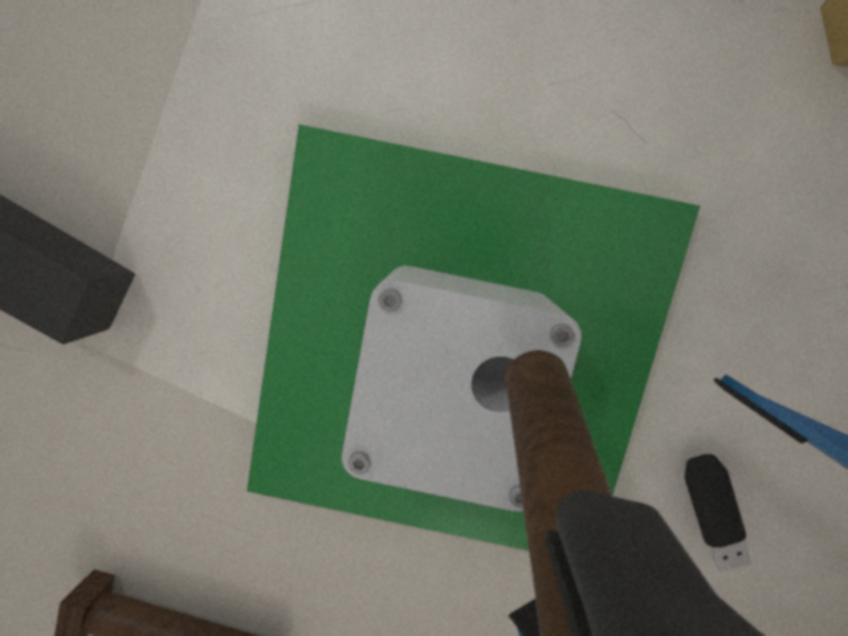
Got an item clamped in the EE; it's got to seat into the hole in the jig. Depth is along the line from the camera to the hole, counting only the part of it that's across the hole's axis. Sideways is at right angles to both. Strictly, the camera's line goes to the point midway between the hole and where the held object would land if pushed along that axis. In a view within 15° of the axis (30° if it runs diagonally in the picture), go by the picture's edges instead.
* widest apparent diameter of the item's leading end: 63 px
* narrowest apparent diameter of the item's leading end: 53 px
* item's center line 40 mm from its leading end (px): (563, 490)
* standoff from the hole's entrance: 1.12 cm
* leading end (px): (536, 377)
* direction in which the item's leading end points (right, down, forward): [0.07, -0.42, 0.90]

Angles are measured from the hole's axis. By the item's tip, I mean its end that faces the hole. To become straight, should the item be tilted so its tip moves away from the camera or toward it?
It should be tilted so its tip moves away from the camera.

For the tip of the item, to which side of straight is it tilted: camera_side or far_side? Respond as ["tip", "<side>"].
["tip", "camera_side"]
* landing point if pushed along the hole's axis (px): (529, 364)

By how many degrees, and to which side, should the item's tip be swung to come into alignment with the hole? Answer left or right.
6 degrees, left

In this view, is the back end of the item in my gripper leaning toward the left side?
Yes
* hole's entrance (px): (500, 384)

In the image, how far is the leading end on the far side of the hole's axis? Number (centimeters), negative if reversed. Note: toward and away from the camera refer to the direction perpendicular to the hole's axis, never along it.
-0.23
